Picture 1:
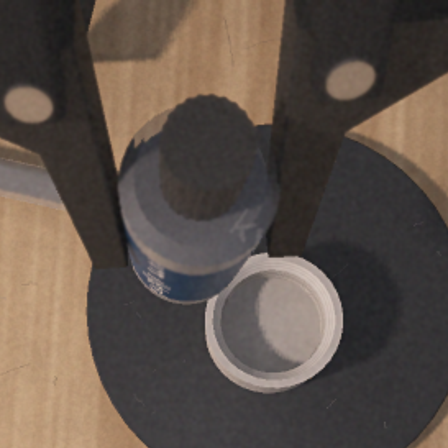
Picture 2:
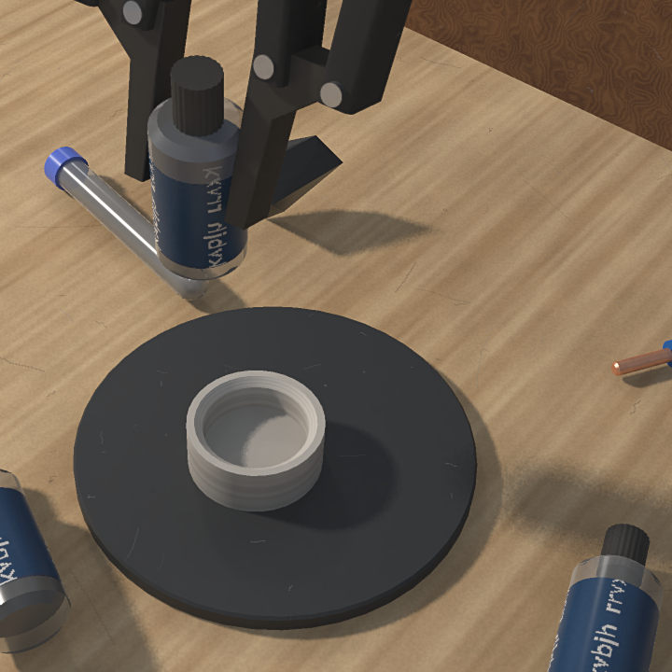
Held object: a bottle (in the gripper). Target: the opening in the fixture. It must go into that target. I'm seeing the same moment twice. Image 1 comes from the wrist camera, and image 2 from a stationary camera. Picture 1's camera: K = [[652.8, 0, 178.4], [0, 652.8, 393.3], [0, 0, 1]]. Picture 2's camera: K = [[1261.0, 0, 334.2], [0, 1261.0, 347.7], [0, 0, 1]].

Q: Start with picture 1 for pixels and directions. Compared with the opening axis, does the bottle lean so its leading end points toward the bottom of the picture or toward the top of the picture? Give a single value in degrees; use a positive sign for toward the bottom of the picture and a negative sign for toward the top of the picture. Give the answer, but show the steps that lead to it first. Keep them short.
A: Leading end at [185, 249]
50 mm back along its center line: [207, 149]
If it were straight, that would be at [169, 107]
The difference has a component of 41.2 px toward the bottom of the picture
At about 8.94 px/mm, that's 41.2 / 8.94 = 4.6 mm
Its back end leans asin(4.6 / 50) = 5° that way, so its leading end points toward the top of the picture
Answer: -5
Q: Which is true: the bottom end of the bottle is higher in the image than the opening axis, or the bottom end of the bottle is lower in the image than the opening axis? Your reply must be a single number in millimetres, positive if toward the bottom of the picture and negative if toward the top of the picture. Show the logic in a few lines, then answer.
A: Leading end at [185, 249], opening at [273, 319]
Gap along the axis ≈ 39.5 mm
Pushed straight in, it lands at [191, 299]
Its miss has a component of 20.7 px toward the top of the picture
Scale that way ≈ 4.05 px/mm
Offset = 20.7 / 4.05 = 5.1 mm
Answer: -5.1
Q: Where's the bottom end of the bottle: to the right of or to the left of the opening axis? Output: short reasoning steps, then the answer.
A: Leading end at [185, 249], opening at [273, 319]
Gap along the axis ≈ 39.5 mm
Pushed straight in, it lands at [191, 299]
Its miss has a component of 82.3 px to the left
Scale that way ≈ 4.13 px/mm
Offset = 82.3 / 4.13 = 19.9 mm
Answer: left
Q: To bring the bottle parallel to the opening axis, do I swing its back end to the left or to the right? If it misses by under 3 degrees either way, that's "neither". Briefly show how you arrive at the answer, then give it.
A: Leading end at [185, 249]
50 mm back along its center line: [207, 149]
If it were straight, that would be at [169, 107]
The difference has a component of 37.6 px to the right
At about 9.31 px/mm, that's 37.6 / 9.31 = 4.0 mm
Its back end leans asin(4.0 / 50) = 5° that way, so its leading end points to the left
Answer: left
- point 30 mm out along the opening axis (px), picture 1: [289, 288]
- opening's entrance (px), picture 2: [256, 421]
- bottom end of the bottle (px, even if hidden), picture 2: [201, 251]
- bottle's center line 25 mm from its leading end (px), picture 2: [199, 172]
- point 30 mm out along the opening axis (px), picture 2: [257, 333]
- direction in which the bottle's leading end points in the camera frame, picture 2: [-0.07, 0.60, 0.80]
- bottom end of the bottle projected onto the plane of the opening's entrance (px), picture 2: [205, 370]
